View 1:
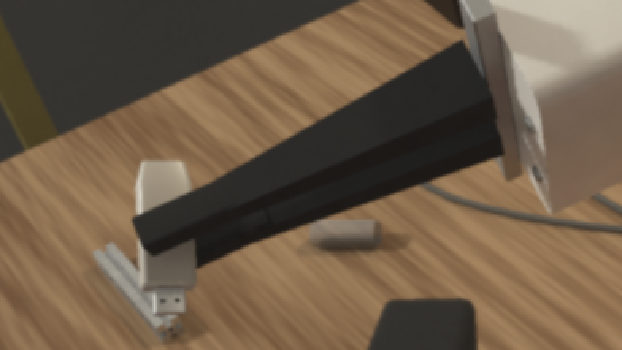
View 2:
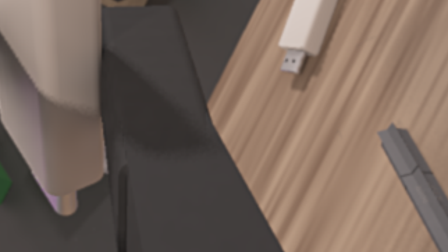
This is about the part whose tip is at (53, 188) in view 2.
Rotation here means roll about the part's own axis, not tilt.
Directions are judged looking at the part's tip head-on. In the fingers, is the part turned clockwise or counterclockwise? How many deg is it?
clockwise, 25°
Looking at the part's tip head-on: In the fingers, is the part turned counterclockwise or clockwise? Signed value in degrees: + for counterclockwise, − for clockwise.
-25
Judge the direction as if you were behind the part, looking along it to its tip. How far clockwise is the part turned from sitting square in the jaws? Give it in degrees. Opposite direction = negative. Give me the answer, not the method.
-25
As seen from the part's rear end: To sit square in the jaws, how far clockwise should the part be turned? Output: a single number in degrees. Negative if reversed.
25
